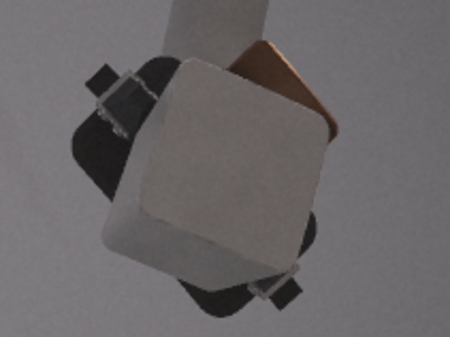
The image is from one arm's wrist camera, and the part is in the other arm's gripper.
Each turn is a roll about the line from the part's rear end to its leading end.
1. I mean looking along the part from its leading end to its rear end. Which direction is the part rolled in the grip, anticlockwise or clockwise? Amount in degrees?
28 deg anticlockwise
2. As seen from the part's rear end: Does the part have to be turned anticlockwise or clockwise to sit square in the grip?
Anticlockwise
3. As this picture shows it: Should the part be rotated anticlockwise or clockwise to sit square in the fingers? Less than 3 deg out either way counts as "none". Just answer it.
Clockwise
